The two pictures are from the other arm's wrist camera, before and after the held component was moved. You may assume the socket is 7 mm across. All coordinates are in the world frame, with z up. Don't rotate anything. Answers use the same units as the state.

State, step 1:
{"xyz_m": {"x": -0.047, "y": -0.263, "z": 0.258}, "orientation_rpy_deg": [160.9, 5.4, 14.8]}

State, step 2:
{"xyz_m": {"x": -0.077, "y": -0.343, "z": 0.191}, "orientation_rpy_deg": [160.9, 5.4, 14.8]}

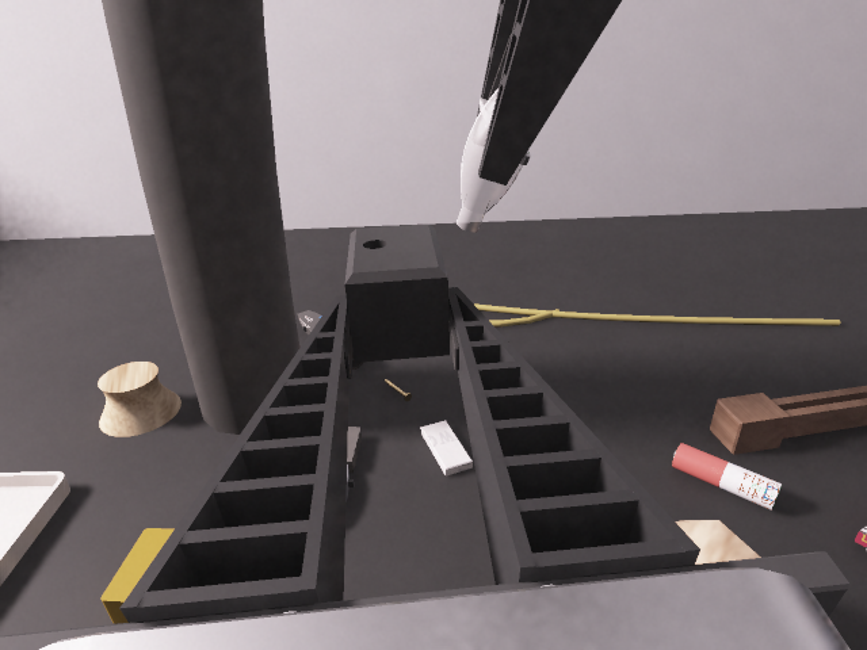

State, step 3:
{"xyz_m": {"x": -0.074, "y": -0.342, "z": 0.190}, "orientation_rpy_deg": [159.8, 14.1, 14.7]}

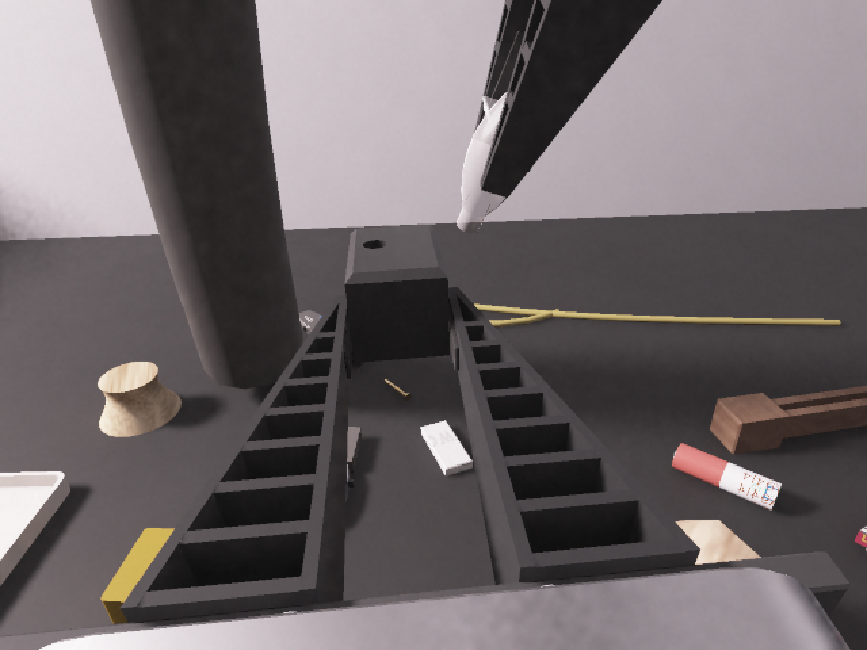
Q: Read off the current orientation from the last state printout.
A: [159.8, 14.1, 14.7]
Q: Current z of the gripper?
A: 0.190 m
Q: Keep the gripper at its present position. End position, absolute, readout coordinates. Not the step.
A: {"x": -0.074, "y": -0.342, "z": 0.190}
